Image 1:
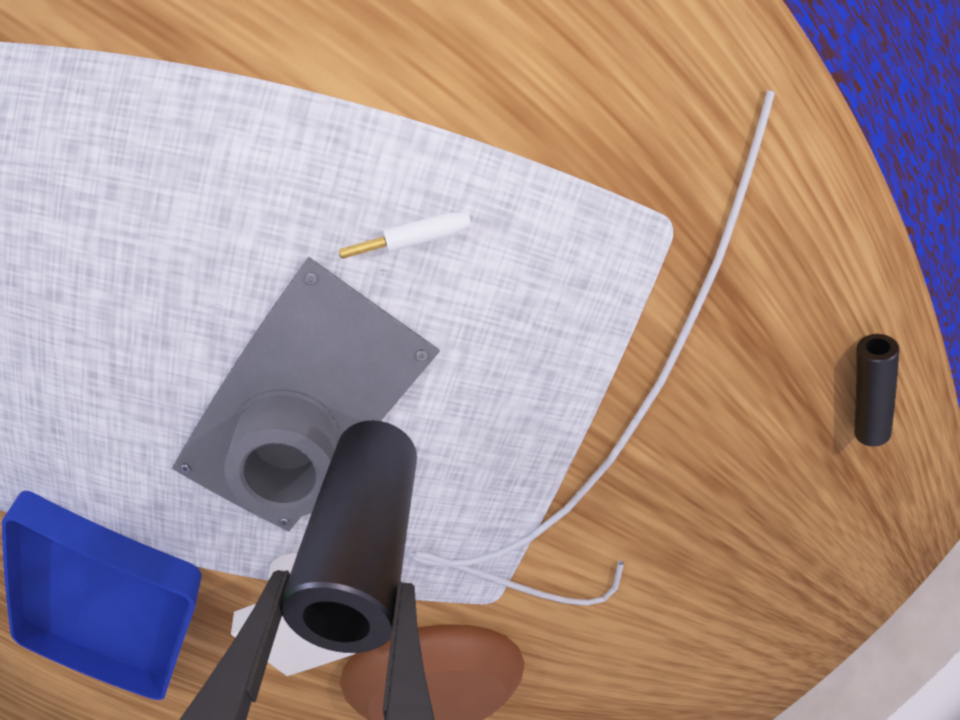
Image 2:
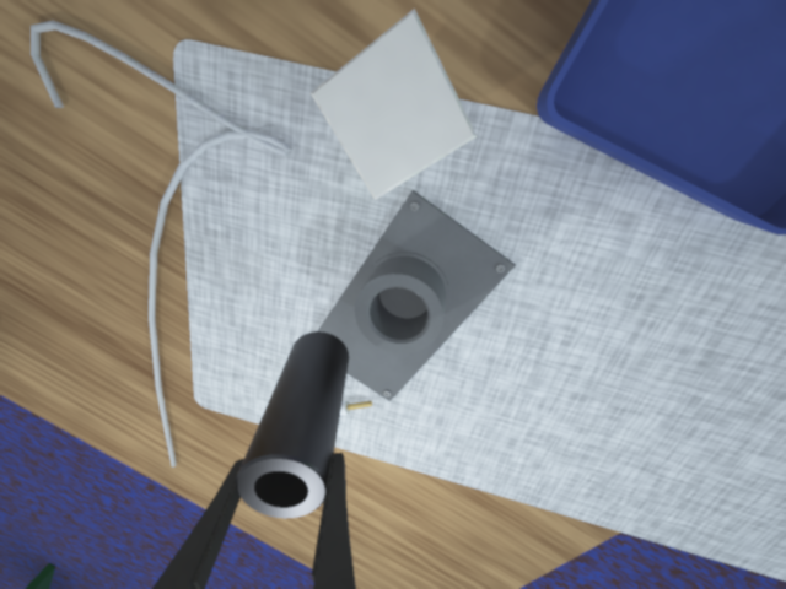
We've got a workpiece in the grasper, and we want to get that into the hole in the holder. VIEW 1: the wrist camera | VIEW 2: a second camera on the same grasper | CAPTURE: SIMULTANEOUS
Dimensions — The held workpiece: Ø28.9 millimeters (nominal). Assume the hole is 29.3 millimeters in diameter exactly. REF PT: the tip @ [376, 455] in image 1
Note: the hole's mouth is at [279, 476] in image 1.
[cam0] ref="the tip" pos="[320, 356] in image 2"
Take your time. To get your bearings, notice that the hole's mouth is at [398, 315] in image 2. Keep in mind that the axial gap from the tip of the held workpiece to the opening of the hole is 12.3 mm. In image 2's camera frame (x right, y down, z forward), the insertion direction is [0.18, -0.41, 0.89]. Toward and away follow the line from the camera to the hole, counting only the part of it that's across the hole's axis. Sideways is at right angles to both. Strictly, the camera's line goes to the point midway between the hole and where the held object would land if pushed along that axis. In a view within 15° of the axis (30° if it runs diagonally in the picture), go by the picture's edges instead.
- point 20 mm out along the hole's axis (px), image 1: [273, 510]
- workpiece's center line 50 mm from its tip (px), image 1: [351, 556]
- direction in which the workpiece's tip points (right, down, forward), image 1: [-0.02, -0.41, 0.91]
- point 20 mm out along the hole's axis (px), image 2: [390, 336]
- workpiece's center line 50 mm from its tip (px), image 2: [298, 432]
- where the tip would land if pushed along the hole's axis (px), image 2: [328, 343]
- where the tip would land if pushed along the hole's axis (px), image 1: [375, 436]
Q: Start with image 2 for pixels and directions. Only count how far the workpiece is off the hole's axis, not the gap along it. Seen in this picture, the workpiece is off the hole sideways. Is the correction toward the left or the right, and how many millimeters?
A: Toward the right, 25 mm
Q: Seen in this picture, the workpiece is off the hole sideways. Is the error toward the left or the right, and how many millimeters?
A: Toward the left, 25 mm
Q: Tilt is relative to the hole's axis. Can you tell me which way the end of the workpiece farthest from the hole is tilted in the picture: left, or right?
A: Right
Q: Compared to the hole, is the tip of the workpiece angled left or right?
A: Left.
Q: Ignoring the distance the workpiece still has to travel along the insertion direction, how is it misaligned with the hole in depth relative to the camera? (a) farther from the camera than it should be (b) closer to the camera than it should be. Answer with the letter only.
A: a
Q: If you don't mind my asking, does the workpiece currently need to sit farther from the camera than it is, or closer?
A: closer
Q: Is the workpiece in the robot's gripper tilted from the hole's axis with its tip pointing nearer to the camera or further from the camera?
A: further
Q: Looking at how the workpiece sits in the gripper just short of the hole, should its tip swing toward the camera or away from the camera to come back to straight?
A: Its tip should swing 5° toward the camera.
